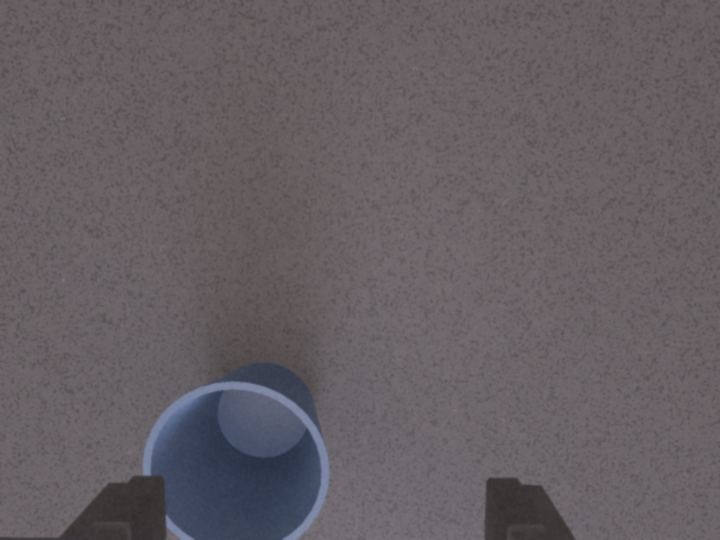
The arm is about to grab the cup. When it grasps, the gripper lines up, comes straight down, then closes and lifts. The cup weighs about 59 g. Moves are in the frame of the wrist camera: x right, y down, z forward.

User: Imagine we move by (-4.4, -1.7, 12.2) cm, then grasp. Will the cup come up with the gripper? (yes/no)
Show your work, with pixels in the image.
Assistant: Open fingertips: (166, 364) and (340, 365)
Their height above the table: 3.9 cm
Way in: clear.
The fingers overlap it by 3.1 cm from their tips.
They meet a corner or a slope.
That's too steep for friction to hold.
Answer: no

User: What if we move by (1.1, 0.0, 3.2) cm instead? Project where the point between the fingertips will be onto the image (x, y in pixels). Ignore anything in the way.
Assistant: (364, 465)

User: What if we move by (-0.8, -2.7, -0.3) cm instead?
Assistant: (295, 413)
